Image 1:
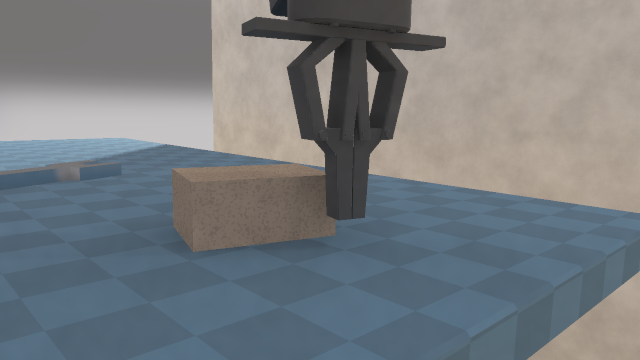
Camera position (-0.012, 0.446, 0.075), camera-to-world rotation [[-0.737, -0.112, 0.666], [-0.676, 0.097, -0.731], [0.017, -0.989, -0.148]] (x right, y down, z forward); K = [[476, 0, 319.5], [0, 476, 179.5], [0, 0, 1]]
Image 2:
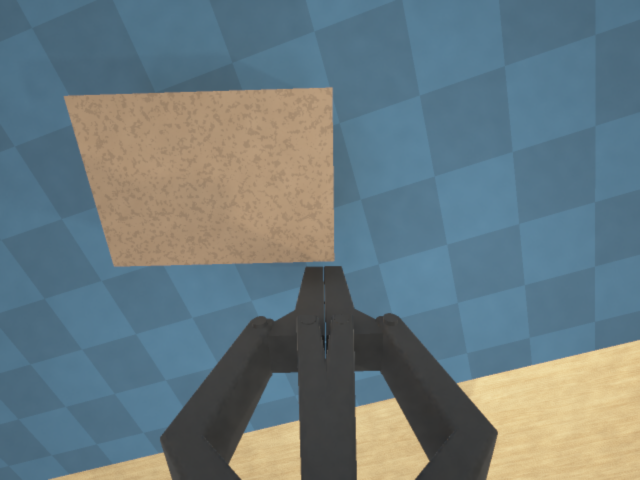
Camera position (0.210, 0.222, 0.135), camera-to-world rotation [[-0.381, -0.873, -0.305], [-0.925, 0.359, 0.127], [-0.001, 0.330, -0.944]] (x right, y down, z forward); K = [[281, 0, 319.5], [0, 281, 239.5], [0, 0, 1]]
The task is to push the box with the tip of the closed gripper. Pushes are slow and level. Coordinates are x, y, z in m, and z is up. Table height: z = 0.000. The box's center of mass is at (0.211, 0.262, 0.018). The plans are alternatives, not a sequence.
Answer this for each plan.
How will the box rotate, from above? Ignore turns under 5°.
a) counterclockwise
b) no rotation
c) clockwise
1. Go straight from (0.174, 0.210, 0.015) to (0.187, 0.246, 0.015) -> c
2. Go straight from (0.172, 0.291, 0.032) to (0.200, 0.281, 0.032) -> c
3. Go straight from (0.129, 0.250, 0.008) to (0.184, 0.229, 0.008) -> a
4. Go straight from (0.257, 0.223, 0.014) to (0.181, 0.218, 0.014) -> c
